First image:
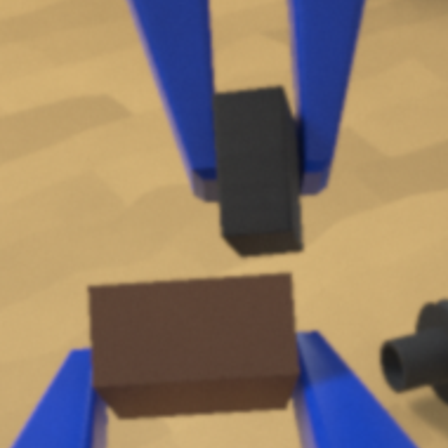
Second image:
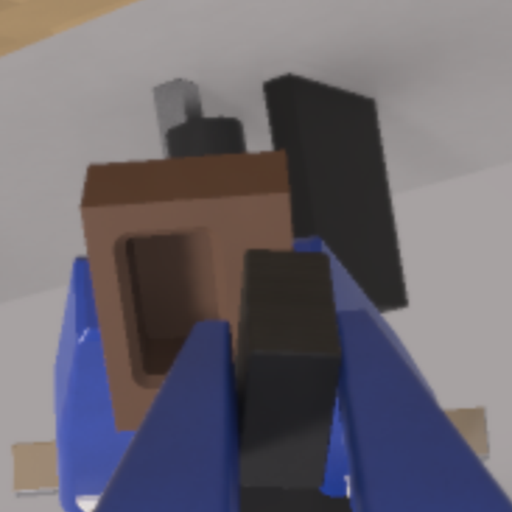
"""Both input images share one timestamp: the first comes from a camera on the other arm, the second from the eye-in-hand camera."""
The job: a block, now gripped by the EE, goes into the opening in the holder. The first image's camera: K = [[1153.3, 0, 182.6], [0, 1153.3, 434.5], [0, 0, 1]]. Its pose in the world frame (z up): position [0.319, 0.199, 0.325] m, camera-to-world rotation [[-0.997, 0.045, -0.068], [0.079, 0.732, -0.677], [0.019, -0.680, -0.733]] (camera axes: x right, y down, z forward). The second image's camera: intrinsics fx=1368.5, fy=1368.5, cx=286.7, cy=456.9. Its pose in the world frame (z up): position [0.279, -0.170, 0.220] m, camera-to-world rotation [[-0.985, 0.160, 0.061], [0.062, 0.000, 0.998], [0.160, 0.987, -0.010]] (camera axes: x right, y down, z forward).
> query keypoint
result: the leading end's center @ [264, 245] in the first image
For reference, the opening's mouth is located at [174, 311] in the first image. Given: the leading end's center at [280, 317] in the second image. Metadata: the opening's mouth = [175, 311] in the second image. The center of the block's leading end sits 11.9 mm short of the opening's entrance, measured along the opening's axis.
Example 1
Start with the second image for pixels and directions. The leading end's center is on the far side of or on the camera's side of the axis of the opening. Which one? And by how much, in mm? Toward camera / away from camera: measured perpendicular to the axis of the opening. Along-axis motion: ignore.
5.6 mm to the camera's side
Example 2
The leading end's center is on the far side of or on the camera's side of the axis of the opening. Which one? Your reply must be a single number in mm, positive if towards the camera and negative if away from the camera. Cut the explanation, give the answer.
5.6
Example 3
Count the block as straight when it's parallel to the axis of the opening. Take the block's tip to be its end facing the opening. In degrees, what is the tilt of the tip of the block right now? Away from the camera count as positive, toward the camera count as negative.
-6°
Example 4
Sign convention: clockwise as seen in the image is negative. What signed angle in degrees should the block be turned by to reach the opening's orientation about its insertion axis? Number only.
8
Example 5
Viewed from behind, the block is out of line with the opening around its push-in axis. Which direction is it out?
Clockwise
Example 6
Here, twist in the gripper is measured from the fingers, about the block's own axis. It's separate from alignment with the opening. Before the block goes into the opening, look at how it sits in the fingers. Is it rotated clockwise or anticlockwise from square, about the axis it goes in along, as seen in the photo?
It's rotated clockwise from square.
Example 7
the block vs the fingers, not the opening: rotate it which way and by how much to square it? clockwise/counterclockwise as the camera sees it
counterclockwise, 8°
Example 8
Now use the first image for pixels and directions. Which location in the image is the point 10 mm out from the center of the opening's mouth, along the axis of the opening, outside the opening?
[171, 255]
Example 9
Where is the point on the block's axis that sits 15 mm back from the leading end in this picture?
[259, 161]
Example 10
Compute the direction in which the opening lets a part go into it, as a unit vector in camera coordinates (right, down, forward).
[0.06, 0.99, -0.11]
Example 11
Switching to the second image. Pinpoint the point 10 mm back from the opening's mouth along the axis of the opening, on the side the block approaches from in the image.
[174, 343]
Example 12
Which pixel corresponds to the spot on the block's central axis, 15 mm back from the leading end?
[284, 380]
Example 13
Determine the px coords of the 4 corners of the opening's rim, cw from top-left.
[123, 242], [210, 236], [224, 375], [143, 381]
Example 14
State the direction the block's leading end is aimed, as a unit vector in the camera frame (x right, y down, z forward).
[-0.05, -0.67, 0.74]
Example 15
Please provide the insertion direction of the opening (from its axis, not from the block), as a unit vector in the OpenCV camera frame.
[-0.04, -0.58, 0.81]
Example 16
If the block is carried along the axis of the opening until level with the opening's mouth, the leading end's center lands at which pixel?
[277, 280]
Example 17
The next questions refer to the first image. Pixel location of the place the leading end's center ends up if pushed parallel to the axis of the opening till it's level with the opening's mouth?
[268, 310]
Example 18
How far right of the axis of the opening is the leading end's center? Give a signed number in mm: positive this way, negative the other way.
16.5
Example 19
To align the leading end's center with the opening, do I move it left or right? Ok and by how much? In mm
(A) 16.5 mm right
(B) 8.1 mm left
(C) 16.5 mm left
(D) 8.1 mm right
C
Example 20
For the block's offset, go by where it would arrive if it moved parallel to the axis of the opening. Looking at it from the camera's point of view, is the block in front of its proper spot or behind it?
behind
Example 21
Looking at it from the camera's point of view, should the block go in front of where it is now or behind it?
front
